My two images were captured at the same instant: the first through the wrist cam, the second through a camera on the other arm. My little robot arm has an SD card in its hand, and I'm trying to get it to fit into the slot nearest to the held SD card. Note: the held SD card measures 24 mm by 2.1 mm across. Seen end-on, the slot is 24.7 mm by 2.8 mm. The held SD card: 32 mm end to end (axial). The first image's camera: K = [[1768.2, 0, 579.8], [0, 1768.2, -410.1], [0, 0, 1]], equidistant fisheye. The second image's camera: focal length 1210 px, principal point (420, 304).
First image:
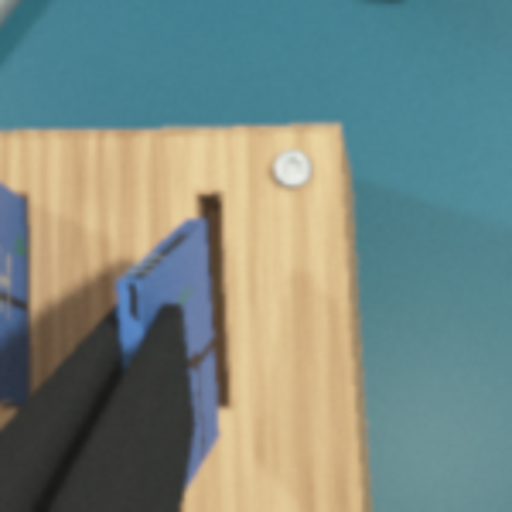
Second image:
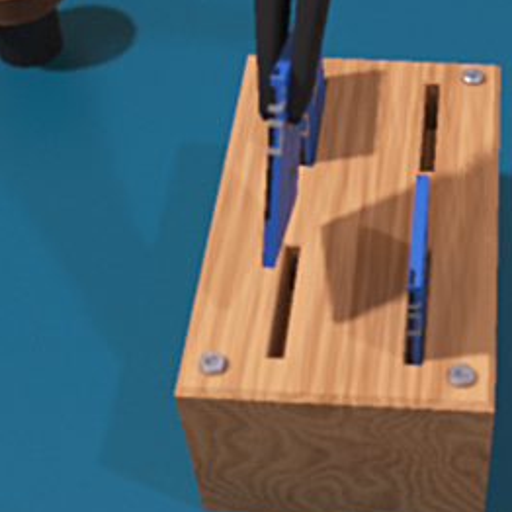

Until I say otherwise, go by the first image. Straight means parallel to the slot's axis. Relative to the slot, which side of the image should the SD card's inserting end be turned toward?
Left

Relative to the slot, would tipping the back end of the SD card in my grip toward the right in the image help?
Yes

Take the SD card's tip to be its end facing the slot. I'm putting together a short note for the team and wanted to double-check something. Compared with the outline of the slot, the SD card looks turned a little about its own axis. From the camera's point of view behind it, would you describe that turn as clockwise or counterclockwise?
Clockwise

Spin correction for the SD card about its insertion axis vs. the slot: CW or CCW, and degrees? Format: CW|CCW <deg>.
CCW 1.6

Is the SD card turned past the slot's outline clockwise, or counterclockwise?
clockwise

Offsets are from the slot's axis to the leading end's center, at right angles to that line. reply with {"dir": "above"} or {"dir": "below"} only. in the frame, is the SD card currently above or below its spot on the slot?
{"dir": "below"}

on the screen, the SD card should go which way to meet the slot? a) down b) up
b

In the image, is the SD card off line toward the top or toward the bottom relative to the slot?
Toward the bottom

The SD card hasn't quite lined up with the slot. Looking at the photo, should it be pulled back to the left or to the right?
It should be pulled back to the left.

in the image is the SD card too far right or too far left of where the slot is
too far right

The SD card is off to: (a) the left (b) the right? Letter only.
b

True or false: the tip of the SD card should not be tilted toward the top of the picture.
True
